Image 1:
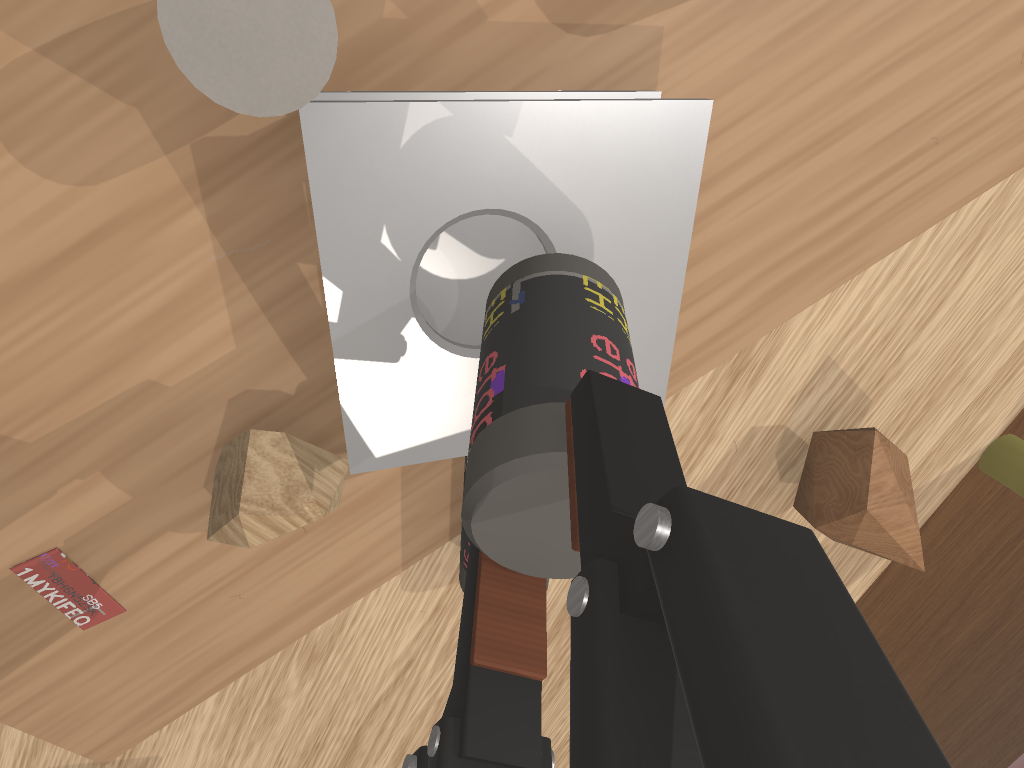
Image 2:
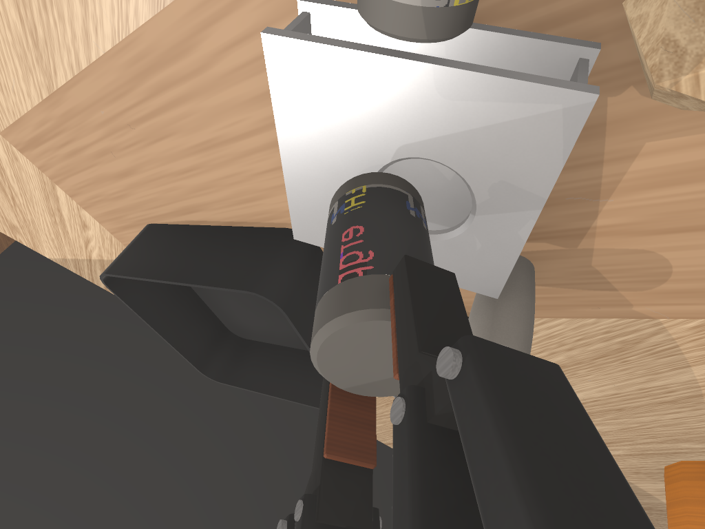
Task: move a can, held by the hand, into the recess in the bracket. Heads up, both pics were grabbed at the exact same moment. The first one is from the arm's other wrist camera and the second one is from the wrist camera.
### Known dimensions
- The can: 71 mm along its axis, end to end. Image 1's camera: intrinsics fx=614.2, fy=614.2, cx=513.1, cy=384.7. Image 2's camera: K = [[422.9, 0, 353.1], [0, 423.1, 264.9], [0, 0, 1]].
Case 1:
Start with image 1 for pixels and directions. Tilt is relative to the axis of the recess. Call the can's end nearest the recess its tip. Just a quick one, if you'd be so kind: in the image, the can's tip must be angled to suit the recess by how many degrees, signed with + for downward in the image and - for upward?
+11°
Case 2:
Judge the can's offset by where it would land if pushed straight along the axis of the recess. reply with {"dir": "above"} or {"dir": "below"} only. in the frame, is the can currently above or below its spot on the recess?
{"dir": "below"}
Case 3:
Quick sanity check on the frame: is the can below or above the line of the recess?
Below
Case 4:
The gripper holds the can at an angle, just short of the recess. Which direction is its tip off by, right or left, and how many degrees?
Right, 18 degrees
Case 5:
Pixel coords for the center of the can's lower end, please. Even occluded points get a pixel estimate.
(553, 310)
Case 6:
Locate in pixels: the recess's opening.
(487, 287)
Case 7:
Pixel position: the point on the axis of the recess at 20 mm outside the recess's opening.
(508, 315)
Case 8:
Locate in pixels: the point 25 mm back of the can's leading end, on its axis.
(555, 369)
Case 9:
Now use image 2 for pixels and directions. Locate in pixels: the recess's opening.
(421, 202)
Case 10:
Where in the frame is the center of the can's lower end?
(376, 211)
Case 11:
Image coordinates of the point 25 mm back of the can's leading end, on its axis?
(377, 252)
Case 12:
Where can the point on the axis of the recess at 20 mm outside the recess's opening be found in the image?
(407, 237)
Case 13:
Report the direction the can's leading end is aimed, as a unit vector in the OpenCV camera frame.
[0.03, -0.65, 0.76]
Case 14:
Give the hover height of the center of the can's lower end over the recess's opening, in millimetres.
14 mm
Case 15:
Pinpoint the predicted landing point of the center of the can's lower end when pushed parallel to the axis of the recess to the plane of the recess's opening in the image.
(387, 189)
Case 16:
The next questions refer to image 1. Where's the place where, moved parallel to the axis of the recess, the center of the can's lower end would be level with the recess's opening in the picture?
(537, 292)
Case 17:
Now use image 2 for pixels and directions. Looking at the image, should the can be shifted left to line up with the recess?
No
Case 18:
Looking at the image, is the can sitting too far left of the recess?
Yes
